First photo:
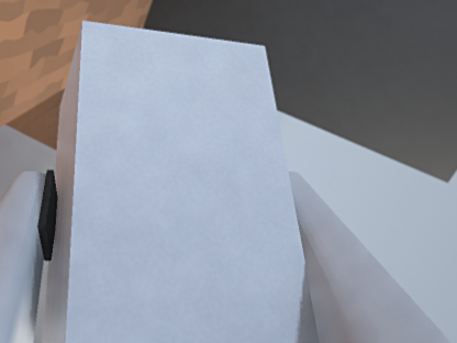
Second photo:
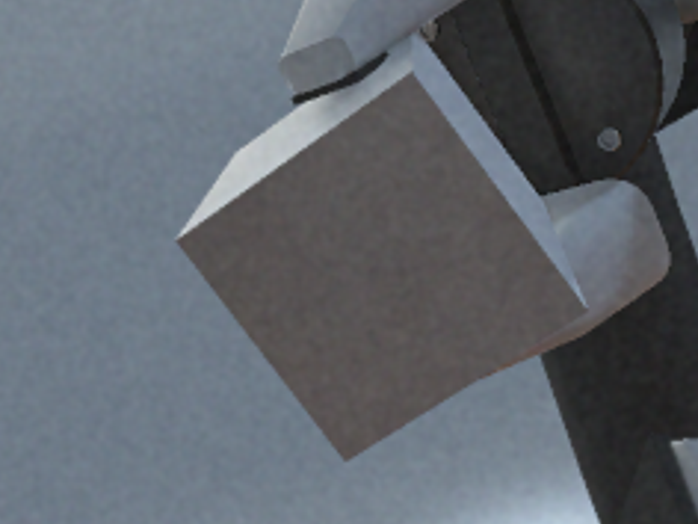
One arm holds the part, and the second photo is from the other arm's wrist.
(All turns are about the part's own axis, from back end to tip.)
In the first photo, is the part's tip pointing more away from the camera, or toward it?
Away
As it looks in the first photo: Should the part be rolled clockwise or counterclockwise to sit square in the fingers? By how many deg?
Counterclockwise, 13.2°
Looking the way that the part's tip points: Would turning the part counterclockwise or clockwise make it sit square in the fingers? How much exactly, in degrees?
Counterclockwise, 13.2°
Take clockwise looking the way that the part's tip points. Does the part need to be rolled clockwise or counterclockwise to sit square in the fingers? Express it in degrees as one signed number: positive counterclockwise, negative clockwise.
+13.2
